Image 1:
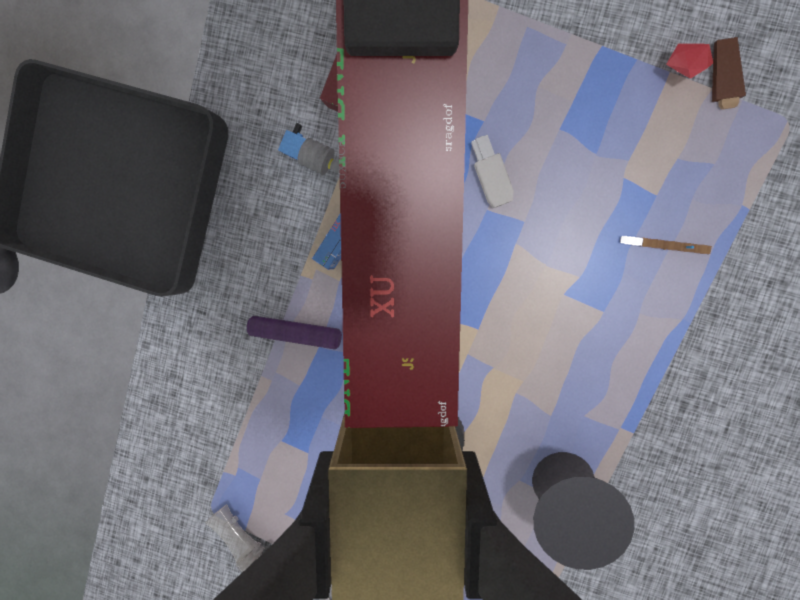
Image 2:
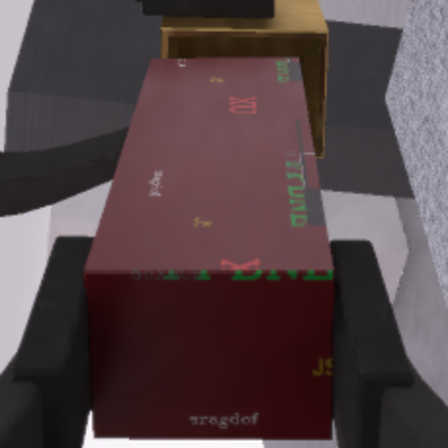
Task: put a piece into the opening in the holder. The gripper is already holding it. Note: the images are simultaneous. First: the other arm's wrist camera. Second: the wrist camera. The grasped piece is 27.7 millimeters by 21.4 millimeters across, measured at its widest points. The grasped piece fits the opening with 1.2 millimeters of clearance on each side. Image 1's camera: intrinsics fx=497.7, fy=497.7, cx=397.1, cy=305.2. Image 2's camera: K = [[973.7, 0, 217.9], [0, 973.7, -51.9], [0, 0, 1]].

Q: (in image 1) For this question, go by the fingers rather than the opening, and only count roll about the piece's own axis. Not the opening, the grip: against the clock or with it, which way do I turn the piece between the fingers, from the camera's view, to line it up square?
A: with
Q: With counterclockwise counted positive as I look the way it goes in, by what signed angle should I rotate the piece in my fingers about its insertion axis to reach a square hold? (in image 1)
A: -1.9°
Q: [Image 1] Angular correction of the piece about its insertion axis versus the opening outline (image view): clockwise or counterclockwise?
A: clockwise
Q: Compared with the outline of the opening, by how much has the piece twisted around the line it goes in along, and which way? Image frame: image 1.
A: Anticlockwise, 1.9°.
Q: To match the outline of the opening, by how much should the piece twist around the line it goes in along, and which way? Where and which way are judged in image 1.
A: Clockwise, 1.9°.
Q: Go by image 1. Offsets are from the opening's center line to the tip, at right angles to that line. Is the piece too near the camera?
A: Yes
